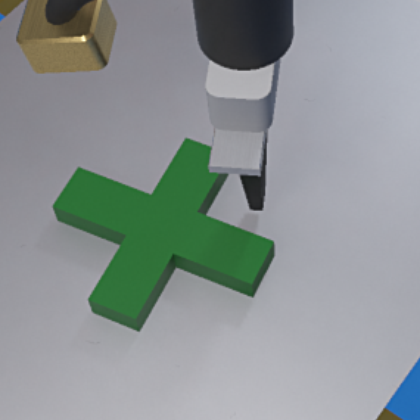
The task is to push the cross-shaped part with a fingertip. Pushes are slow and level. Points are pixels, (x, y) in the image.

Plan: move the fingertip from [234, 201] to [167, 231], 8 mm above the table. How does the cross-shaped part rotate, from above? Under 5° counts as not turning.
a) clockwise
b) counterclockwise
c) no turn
c
